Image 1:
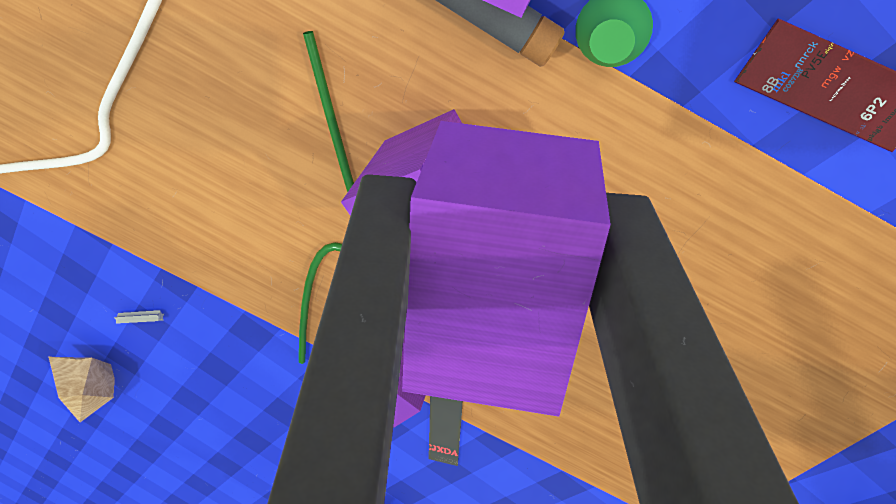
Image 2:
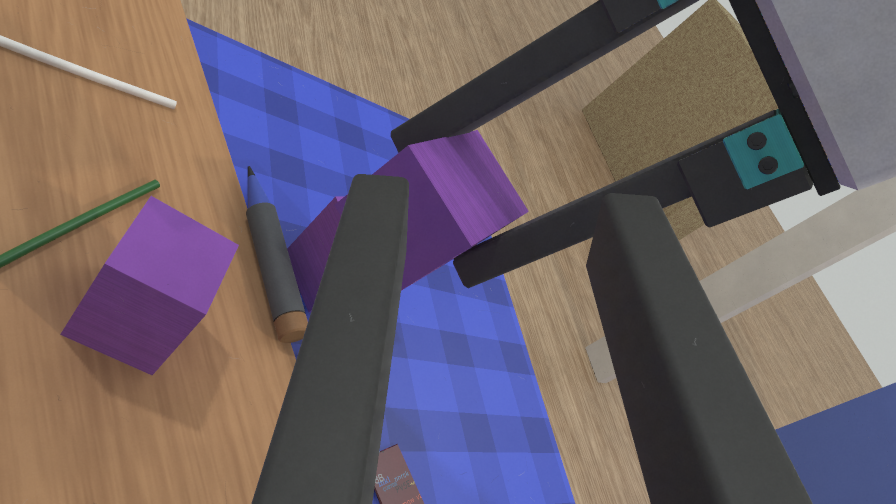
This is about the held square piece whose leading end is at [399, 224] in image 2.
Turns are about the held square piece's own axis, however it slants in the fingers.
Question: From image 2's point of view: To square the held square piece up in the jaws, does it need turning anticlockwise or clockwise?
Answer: Clockwise

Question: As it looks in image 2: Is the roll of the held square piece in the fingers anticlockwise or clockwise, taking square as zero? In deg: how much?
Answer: 7° anticlockwise
